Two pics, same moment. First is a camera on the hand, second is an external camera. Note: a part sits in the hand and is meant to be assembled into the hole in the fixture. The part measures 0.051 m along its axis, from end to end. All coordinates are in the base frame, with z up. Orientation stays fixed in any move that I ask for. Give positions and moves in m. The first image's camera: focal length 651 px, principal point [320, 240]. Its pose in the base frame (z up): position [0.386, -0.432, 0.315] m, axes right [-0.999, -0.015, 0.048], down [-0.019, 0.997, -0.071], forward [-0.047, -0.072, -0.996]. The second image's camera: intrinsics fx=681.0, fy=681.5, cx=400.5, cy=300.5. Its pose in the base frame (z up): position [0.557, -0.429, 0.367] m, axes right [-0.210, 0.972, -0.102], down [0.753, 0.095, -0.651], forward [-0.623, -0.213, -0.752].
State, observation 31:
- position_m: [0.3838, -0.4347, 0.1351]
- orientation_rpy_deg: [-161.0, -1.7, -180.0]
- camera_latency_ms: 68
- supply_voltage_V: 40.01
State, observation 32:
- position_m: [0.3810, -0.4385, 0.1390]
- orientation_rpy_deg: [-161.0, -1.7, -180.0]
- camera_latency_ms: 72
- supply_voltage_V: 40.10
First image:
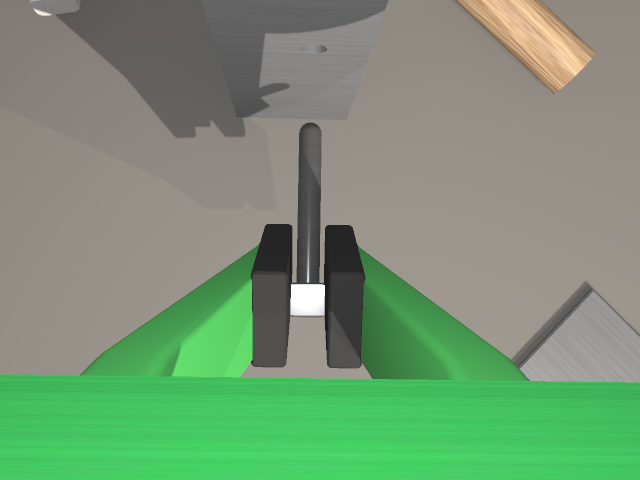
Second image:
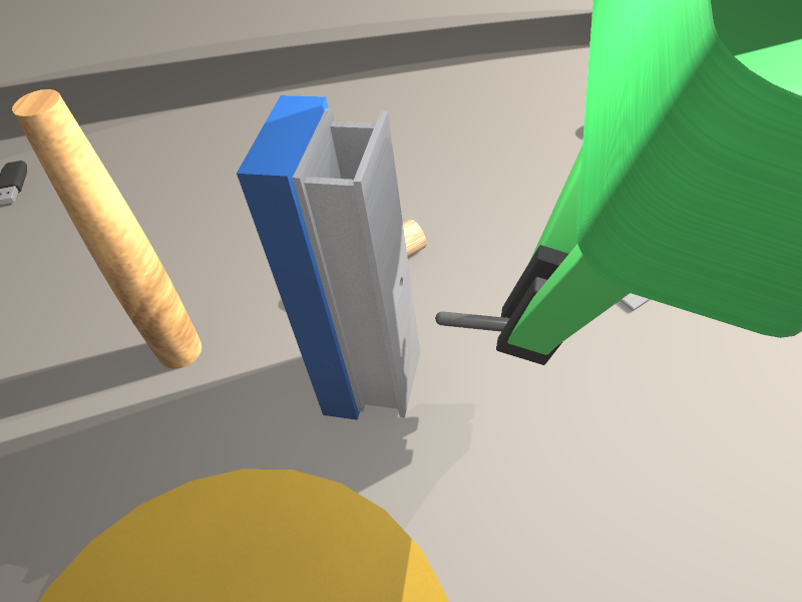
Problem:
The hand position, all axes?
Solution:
[0.3810, -0.4385, 0.1390]
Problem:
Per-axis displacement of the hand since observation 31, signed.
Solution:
[-0.0028, -0.0038, 0.0039]
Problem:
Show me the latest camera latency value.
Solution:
72 ms
